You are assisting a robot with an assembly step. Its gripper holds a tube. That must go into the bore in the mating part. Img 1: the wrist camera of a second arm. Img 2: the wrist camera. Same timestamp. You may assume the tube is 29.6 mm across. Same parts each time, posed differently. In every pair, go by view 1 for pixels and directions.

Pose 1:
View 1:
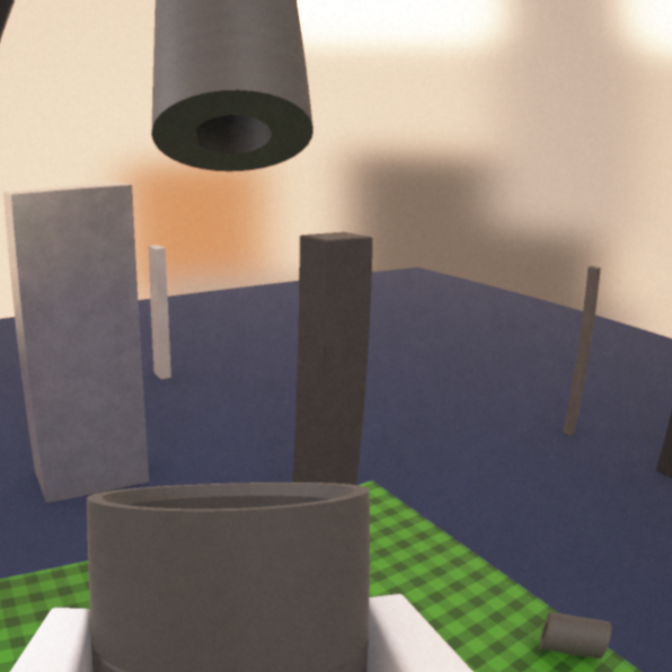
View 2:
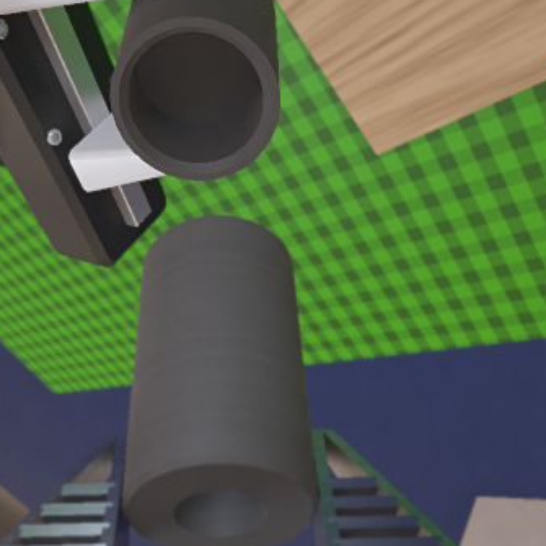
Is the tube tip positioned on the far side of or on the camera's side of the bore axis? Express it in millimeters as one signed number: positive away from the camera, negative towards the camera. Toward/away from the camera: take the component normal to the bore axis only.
+7

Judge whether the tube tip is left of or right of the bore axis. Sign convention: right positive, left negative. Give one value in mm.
+3

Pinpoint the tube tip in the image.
[232, 135]

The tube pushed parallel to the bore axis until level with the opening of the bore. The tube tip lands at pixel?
[249, 489]

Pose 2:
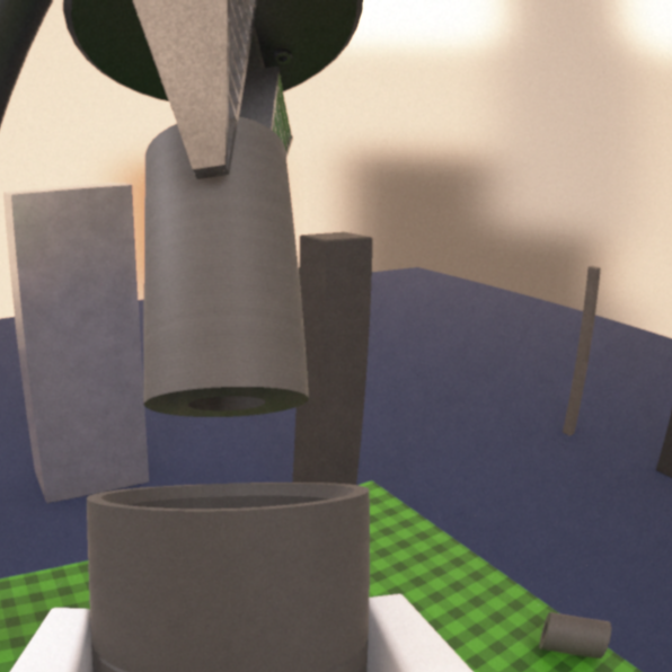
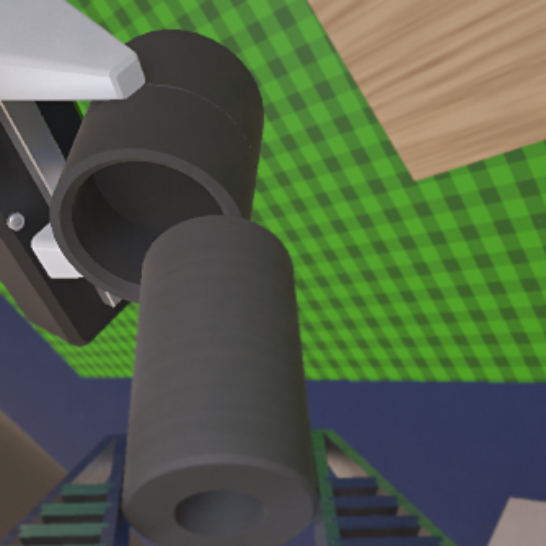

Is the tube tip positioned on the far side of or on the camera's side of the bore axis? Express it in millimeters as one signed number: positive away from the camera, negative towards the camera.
+17

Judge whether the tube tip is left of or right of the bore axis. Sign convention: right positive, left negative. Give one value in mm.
0

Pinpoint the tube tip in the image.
[226, 404]

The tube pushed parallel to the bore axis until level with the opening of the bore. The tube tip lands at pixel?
[228, 485]

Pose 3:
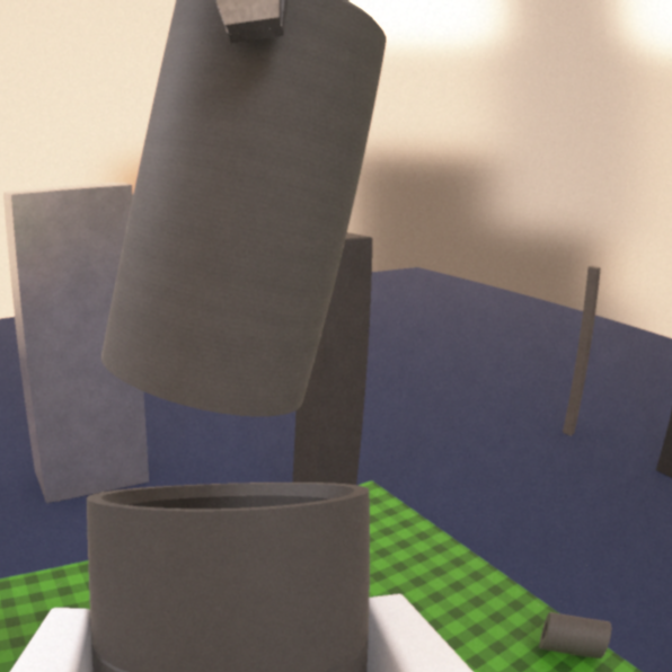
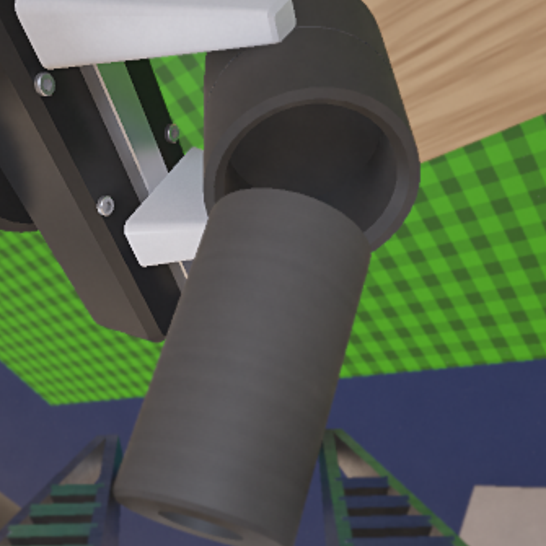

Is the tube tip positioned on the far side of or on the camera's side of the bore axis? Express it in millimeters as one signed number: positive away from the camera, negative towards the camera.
-5

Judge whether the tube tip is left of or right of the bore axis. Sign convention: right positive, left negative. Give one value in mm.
-3

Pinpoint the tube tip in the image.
[202, 375]

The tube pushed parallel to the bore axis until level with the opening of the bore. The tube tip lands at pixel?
[206, 497]

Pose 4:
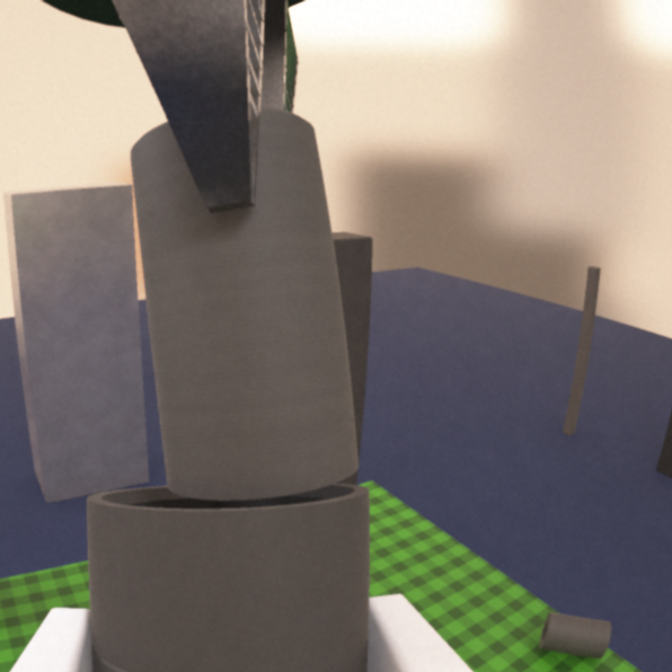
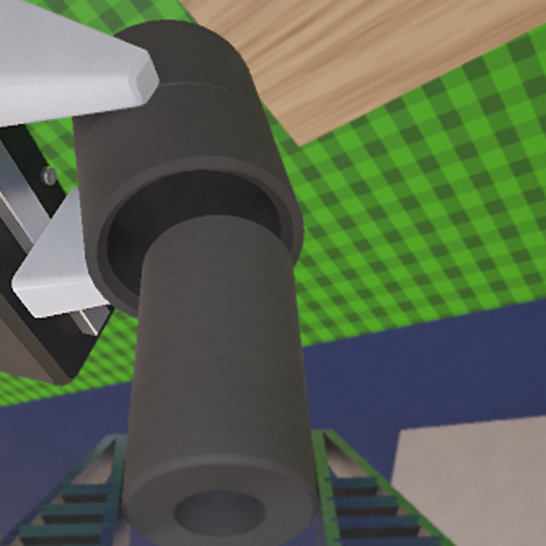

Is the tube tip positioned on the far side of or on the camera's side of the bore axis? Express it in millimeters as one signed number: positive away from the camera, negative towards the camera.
+3

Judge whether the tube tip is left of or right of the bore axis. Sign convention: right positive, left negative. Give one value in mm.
+5

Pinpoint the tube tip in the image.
[262, 474]

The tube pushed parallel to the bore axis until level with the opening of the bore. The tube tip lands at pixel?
[263, 491]
